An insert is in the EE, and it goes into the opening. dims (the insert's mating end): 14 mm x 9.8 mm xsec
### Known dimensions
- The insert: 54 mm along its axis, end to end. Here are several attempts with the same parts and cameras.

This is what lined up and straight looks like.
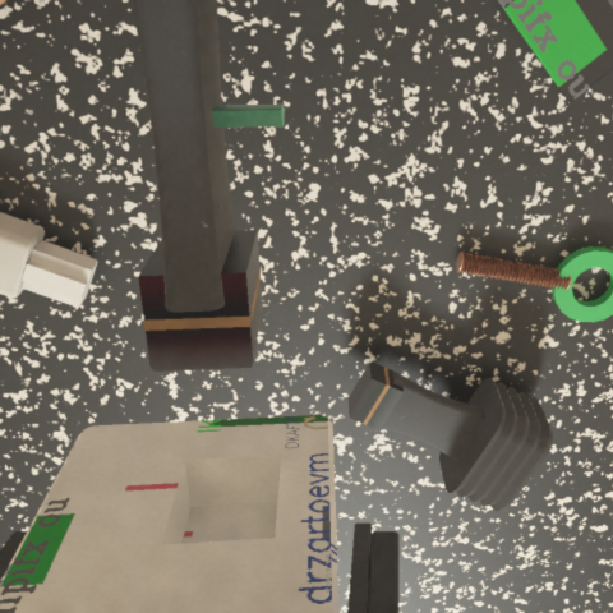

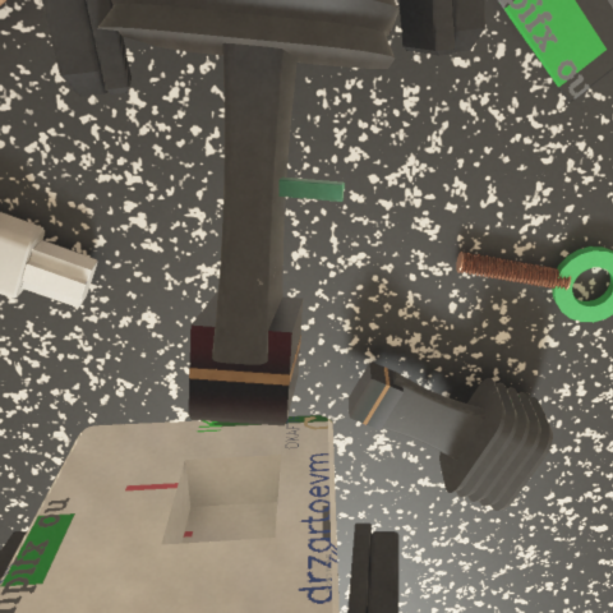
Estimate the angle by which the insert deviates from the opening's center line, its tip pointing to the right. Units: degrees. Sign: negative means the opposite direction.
-7
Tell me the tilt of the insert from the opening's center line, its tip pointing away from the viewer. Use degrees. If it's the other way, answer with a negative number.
-6
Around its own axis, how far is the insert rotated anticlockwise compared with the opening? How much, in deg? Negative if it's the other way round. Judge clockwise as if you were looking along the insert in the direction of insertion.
-3
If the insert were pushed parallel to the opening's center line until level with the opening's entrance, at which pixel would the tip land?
(255, 494)
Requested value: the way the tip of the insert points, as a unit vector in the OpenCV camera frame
[-0.09, 0.97, 0.23]

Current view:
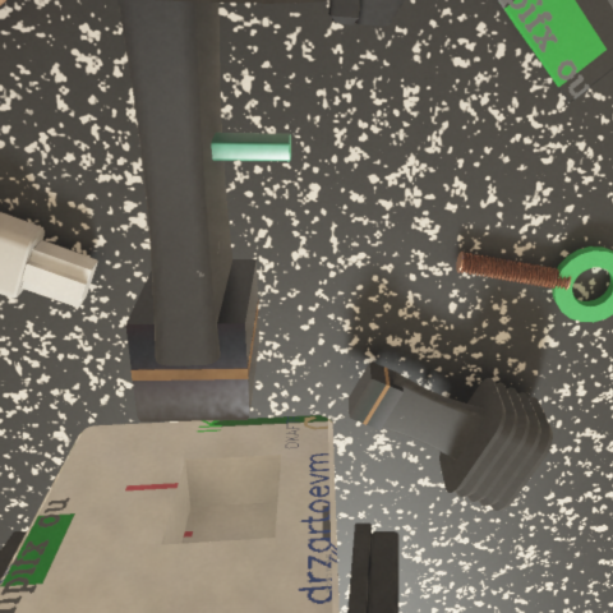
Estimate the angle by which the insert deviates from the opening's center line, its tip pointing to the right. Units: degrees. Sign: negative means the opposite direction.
-1
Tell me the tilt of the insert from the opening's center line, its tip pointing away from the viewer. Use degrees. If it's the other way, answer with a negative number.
4
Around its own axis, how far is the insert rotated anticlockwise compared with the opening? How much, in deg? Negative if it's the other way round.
0
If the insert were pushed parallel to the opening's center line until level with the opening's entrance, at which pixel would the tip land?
(220, 536)
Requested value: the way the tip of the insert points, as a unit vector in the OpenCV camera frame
[-0.04, 0.90, 0.43]
